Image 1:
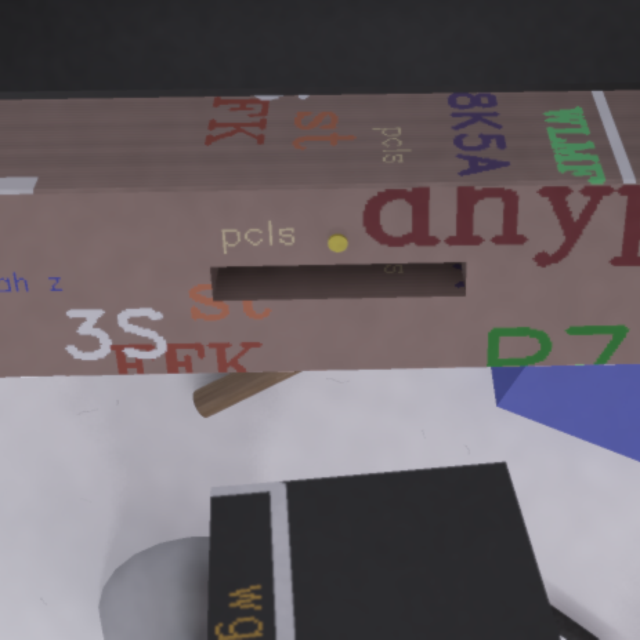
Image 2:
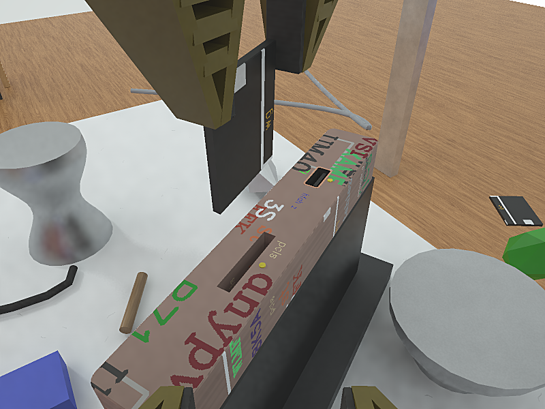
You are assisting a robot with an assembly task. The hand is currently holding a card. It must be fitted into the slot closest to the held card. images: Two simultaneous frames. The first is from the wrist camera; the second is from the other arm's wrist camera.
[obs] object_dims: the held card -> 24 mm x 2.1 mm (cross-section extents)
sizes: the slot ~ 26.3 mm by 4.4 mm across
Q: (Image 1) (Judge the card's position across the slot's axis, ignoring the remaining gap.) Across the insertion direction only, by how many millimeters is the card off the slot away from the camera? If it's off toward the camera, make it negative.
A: -1.9 mm

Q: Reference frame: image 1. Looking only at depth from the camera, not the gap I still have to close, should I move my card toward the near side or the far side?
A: Toward the far side.

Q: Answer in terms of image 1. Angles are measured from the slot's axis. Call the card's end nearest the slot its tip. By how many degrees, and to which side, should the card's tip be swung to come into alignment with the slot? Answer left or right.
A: 5 degrees, right
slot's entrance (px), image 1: (339, 281)
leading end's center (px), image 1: (360, 482)
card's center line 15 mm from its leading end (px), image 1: (380, 623)
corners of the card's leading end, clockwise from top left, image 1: (210, 485), (505, 459), (504, 480), (212, 506)
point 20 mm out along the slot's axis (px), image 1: (336, 414)
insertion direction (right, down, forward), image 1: [-0.03, -0.50, 0.87]
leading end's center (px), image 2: (244, 183)
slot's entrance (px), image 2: (248, 259)
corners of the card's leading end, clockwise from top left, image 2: (265, 156), (272, 158), (220, 215), (213, 211)
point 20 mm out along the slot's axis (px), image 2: (245, 208)
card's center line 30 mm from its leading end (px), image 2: (241, 71)
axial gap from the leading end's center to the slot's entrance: 30.2 mm
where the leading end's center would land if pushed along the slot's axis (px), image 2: (249, 266)
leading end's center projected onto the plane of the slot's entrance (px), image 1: (359, 266)

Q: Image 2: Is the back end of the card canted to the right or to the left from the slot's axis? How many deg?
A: right, 1°
